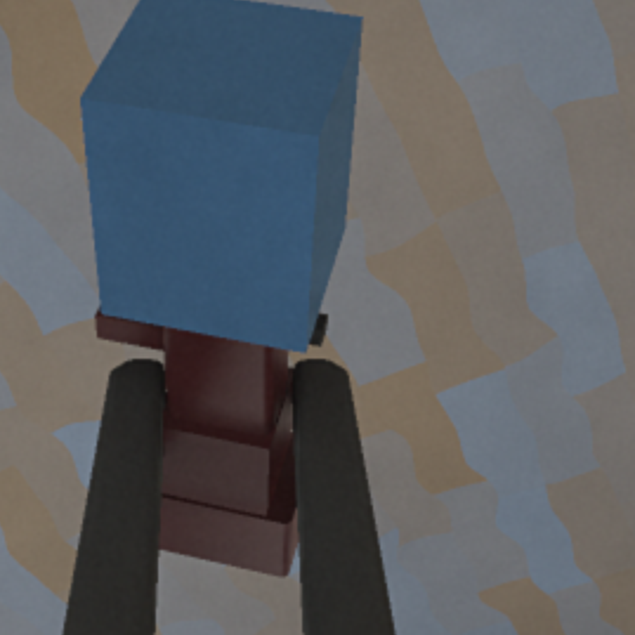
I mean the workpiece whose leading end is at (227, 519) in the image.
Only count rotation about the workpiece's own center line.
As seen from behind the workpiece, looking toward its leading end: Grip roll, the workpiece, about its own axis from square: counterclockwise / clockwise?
Clockwise
